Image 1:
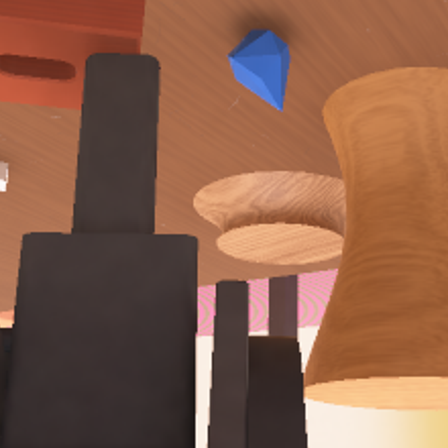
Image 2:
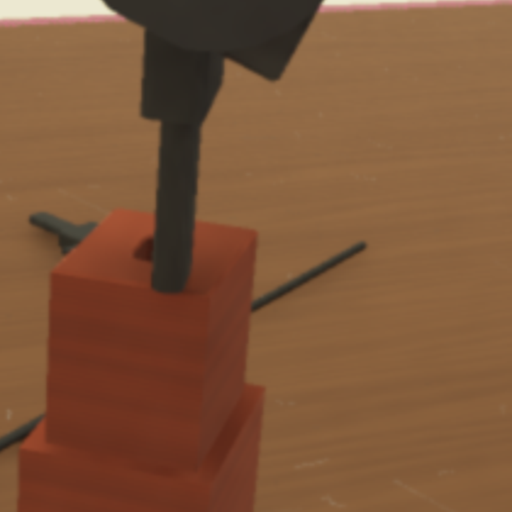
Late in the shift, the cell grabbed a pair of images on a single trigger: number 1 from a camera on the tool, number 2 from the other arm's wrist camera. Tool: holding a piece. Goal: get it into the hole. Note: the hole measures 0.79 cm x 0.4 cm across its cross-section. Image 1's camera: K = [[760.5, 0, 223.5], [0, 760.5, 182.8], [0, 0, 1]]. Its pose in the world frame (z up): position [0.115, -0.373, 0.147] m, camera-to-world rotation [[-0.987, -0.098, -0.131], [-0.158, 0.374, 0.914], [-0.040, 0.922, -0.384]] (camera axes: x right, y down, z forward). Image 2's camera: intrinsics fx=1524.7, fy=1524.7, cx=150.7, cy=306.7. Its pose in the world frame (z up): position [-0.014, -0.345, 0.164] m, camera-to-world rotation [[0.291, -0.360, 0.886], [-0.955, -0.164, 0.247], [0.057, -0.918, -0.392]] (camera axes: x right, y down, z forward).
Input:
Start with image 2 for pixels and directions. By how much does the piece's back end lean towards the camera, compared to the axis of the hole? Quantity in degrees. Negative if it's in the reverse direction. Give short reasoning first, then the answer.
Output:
If it were straight, the piece would be seen about 68° from end-on
It's seen about 66° from end-on
Its back end leans 68 - 66 = 2° towards the camera, so its tip points away from the camera
Final answer: 2
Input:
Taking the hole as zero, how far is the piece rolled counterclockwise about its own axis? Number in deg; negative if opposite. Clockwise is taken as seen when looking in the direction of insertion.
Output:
7
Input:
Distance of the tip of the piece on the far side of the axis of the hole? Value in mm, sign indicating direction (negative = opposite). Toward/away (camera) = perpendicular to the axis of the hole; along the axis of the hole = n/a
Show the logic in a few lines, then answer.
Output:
Image 2: tip at (171, 279), hole at (158, 247)
Image 1: tip at (123, 62), hole at (35, 69)
Let g be the gap along the axis, d the offset away from image 2's camera, and s the offset to the right in image 2
s ≈ 1.4 mm
In image 2 it looks -3.0 mm out along the axis: 0.93 g + 0.36 d = -3.0
In image 1 it looks 7.8 mm across the axis (right is positive): -0.92 d - 0.39 s = 7.8
Solving: g = 0.3 mm, d = -9.1 mm
Final answer: -9.1
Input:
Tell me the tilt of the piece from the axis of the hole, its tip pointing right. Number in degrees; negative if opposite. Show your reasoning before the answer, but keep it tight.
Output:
Tip at (171, 279)
20 mm back along its center line: (184, 76)
If it were straight, that would be at (185, 74)
The difference has a component of 0.5 px left
At about 11.11 px/mm, that's 0.5 / 11.11 = 0.0 mm
Its back end leans asin(0.0 / 20) = 0° that way
Final answer: 0
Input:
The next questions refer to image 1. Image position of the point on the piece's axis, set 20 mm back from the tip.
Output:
(111, 265)
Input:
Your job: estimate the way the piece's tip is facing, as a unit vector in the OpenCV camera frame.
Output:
[0.00, -0.92, 0.39]
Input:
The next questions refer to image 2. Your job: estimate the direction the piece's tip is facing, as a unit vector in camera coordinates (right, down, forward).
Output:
[-0.05, 0.90, 0.43]
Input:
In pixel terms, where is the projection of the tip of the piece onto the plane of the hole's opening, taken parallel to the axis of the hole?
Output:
(171, 282)
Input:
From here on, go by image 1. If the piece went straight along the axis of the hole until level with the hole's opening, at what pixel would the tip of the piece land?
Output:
(123, 59)
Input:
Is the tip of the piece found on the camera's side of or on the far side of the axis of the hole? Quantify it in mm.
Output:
4.4 mm to the camera's side
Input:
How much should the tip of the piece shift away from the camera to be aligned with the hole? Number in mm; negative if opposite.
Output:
4.4
